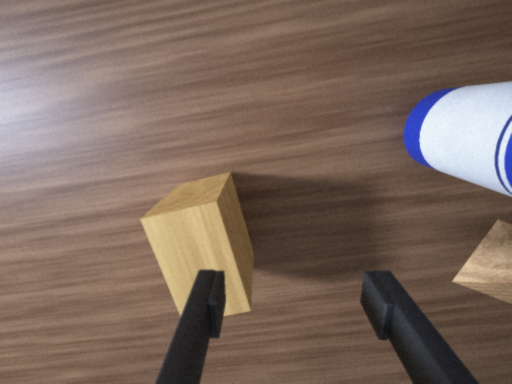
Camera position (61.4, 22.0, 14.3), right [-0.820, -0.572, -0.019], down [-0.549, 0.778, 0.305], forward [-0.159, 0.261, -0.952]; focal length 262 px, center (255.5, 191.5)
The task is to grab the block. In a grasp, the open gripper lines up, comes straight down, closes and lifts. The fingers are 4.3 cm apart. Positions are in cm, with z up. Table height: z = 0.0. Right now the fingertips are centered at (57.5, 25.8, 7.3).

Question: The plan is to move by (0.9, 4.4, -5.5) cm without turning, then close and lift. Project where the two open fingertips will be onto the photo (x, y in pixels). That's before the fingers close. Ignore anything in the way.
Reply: (182, 267) and (259, 268)

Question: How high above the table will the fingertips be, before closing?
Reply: 1.8 cm

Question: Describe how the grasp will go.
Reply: It's held firmly, and lifts cleanly.
